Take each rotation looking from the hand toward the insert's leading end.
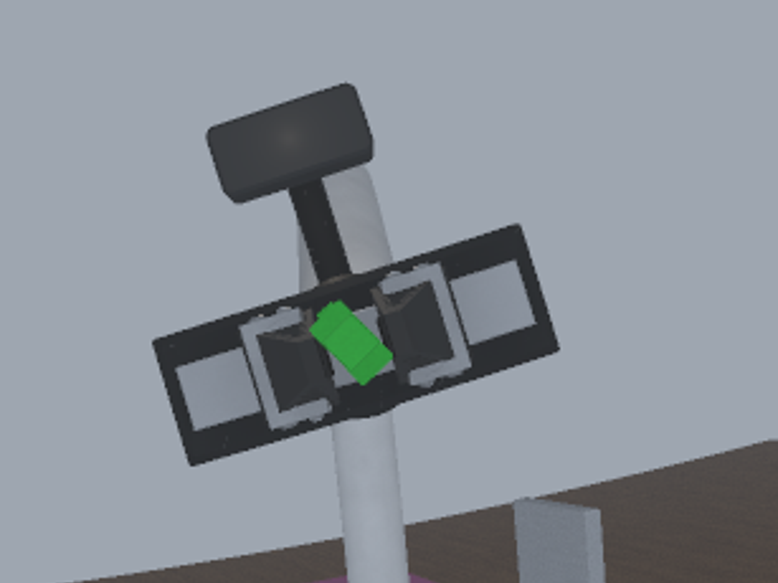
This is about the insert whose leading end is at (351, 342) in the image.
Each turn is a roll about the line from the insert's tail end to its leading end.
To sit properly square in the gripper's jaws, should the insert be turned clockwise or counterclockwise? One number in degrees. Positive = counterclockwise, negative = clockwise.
27
